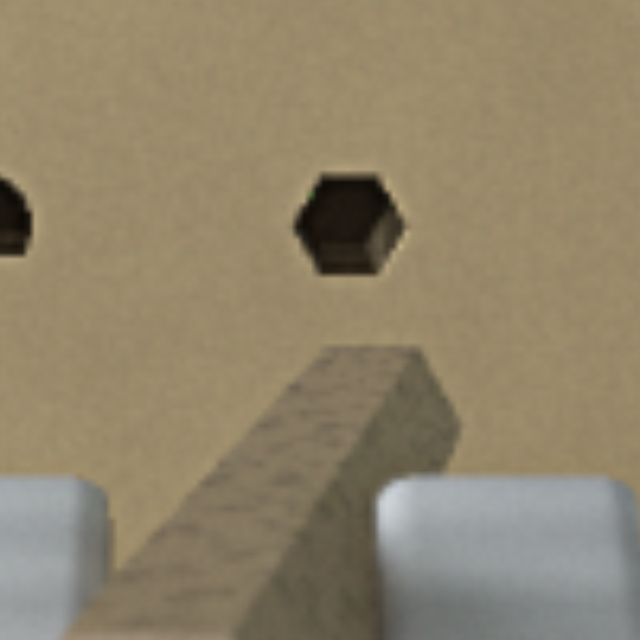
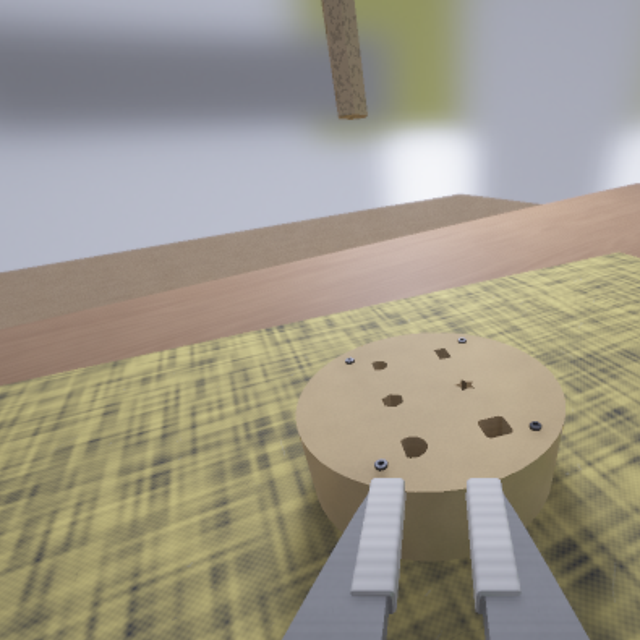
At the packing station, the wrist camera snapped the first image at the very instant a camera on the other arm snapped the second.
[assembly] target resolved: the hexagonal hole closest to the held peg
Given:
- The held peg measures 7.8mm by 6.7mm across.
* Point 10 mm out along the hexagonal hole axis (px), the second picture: (390, 377)
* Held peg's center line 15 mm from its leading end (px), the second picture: (342, 37)
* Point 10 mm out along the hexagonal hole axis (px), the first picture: (355, 237)
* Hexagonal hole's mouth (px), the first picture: (350, 226)
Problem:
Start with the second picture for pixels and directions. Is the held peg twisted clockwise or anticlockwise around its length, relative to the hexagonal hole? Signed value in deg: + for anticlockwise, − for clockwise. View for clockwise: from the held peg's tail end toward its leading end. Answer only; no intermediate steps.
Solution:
0
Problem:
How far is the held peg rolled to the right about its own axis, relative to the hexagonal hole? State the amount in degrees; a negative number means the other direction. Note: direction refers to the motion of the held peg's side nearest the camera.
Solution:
0
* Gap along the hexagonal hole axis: 85.2 mm
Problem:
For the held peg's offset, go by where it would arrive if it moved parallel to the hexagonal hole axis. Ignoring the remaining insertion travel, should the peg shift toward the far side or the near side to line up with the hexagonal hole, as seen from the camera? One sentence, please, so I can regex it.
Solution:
It should shift toward the near side.
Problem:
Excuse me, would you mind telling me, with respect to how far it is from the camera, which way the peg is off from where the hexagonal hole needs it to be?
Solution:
Too far from the camera
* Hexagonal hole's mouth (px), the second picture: (392, 400)
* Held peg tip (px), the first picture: (372, 424)
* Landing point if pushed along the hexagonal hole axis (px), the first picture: (321, 251)
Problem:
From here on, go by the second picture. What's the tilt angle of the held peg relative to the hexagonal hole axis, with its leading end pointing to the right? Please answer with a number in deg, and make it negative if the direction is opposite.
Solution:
+1
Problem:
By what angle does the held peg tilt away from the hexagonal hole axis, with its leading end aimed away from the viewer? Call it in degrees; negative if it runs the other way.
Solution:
-7
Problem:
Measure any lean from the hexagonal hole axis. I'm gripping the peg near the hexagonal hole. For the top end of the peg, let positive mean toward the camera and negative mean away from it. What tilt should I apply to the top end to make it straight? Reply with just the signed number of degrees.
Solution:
7
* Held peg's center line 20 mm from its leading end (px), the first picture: (324, 500)
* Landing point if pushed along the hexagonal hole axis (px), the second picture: (386, 398)
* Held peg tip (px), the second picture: (352, 117)
